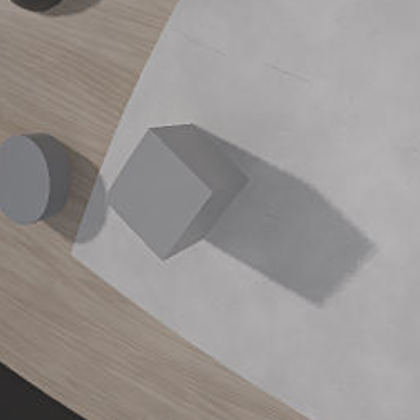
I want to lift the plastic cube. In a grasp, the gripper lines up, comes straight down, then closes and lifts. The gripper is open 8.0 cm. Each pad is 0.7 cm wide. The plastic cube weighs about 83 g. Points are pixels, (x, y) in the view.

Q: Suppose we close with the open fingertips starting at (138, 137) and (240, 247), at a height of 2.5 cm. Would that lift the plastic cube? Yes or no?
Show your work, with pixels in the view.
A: Way in: clear.
The fingers overlap it by 2.1 cm from their tips.
Width at the pads: 4.4 cm
Once gripped, the pads press on it head-on.
Weight: about 83 g
Center of mass: (177, 188), 0.4 cm horizontally from the middle of where it's gripped
The pads can hold that.
Answer: Yes
